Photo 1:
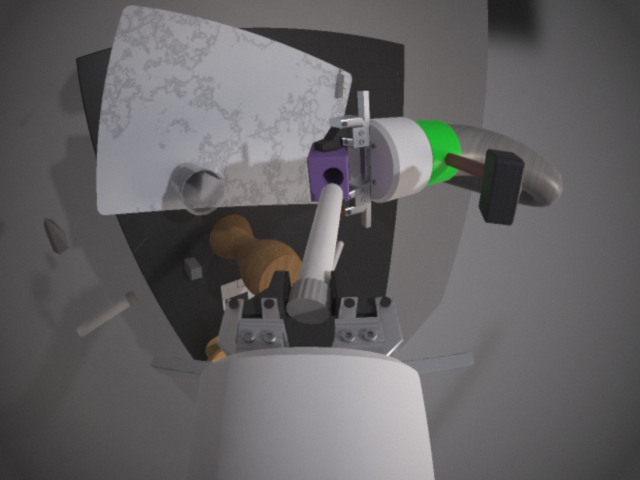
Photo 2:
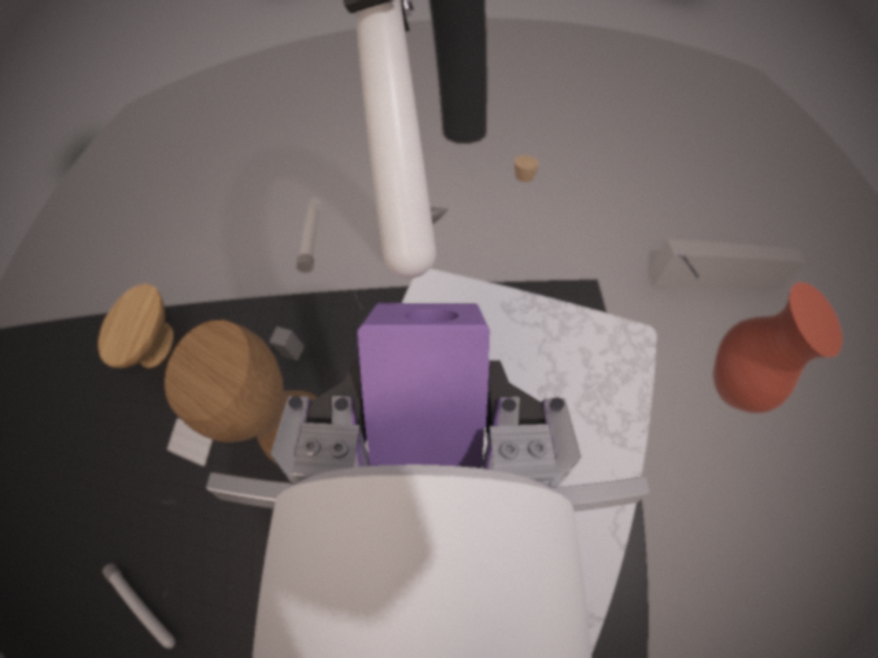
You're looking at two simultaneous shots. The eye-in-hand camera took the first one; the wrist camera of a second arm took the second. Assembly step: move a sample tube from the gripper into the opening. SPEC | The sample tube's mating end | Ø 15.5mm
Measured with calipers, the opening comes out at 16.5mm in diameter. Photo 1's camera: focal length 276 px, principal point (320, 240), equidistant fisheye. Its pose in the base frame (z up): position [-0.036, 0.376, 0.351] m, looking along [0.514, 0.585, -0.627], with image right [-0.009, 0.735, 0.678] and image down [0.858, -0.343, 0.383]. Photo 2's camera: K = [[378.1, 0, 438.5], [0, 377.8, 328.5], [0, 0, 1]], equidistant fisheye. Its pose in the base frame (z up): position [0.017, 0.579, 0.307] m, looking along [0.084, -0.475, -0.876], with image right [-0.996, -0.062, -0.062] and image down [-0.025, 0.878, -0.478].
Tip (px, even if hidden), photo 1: (332, 189)
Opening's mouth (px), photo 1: (333, 177)
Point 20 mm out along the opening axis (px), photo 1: (333, 186)
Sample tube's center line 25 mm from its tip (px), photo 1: (329, 207)
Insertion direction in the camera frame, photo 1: [0.04, -0.51, 0.86]
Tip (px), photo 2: (413, 278)
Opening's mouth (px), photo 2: (431, 315)
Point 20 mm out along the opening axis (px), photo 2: (431, 248)
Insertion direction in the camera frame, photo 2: [0.00, 0.96, 0.28]
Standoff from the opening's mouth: 11.2 mm
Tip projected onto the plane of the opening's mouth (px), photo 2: (413, 314)
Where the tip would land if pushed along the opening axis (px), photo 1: (332, 184)
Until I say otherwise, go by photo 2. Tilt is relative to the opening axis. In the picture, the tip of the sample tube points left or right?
right
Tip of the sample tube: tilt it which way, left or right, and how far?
7° to the left
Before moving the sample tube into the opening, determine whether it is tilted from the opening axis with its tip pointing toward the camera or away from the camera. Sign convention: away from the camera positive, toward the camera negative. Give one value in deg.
-7
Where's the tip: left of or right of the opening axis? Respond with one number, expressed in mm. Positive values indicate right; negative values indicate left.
-5.4
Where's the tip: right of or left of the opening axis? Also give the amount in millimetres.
Left, 5.4 mm
